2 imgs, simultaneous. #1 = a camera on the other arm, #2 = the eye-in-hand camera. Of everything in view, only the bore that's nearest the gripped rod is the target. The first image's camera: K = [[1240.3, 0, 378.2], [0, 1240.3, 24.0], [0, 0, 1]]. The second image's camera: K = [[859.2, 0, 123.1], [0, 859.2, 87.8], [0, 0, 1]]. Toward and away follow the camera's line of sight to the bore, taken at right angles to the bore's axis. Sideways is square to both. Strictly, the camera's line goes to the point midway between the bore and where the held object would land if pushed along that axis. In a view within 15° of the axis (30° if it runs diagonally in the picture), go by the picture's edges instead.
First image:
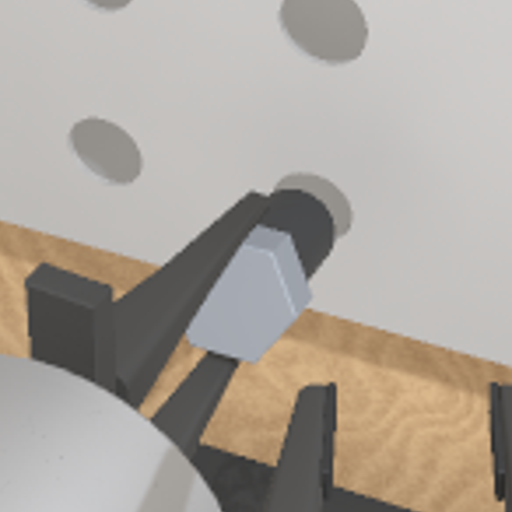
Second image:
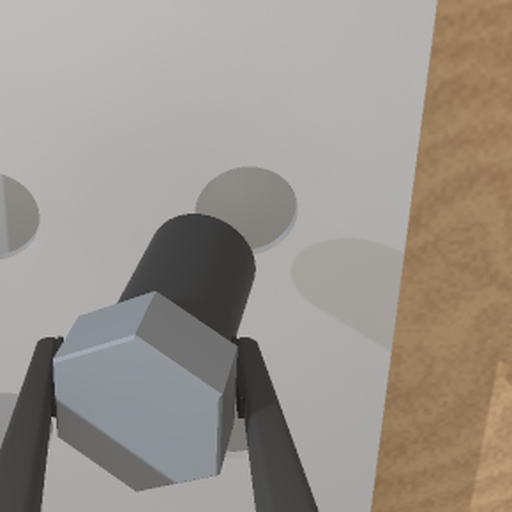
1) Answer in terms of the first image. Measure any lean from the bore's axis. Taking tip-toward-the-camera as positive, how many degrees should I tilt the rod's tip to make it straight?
17.7 degrees

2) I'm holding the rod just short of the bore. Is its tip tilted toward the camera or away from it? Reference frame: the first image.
Away from the camera.

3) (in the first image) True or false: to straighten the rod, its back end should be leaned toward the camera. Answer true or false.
false

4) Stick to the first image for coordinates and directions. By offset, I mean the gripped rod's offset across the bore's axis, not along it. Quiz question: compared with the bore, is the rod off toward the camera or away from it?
Toward it

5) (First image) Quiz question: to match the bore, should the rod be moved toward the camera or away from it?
Away from it
